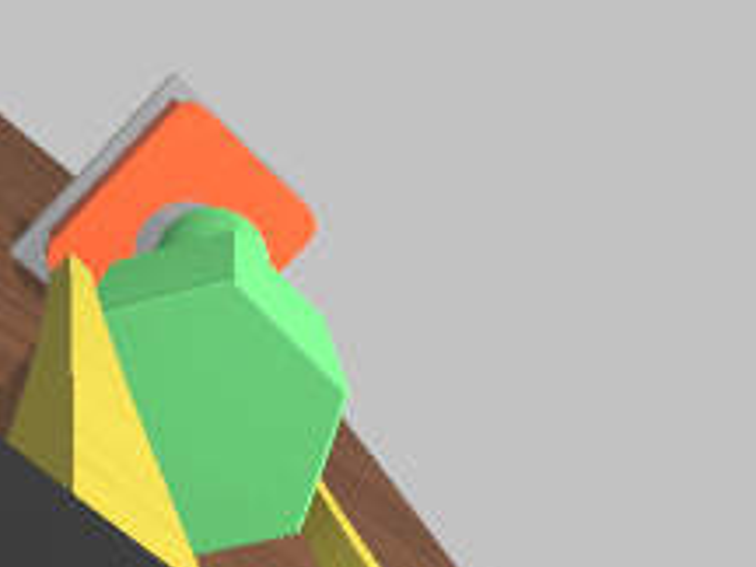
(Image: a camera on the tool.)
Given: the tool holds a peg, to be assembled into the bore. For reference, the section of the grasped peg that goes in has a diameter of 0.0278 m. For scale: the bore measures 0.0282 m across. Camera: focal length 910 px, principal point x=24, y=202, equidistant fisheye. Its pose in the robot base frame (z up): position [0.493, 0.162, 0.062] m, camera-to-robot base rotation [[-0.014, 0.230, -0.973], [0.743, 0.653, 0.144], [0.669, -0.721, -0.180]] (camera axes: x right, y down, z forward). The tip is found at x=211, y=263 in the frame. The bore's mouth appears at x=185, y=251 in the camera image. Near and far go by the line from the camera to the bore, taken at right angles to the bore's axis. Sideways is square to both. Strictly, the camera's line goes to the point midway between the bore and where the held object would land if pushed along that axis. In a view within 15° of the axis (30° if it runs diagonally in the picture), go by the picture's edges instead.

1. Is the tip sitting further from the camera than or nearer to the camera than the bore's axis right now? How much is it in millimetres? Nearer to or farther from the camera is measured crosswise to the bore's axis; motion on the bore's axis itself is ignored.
3.5 mm nearer
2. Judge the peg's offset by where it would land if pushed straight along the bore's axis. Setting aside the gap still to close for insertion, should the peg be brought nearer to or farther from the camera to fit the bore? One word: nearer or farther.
farther
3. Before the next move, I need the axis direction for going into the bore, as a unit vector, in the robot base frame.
[-1.00, 0.00, 0.00]
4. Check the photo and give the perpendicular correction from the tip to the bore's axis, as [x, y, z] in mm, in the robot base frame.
[0.0, 2.2, -5.0]
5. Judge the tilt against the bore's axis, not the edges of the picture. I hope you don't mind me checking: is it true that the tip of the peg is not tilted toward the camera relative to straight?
Yes
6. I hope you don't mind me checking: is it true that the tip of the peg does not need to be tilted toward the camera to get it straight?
No
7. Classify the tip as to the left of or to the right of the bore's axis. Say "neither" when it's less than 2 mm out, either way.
right
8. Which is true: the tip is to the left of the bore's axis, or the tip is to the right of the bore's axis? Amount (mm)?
4.2 mm right
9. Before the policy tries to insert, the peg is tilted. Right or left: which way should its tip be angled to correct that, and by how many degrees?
Left, 7 degrees
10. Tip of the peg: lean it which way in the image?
Left
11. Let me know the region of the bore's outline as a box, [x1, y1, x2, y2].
[134, 201, 235, 300]
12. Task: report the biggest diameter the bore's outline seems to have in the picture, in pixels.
104
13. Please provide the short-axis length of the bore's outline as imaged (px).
98
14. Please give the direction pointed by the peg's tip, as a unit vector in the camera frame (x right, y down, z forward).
[0.22, -0.14, 0.97]
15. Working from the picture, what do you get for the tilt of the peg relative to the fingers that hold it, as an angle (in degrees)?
13
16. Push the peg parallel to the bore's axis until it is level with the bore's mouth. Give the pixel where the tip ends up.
x=192, y=233
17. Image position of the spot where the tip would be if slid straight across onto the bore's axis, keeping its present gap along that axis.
x=203, y=283
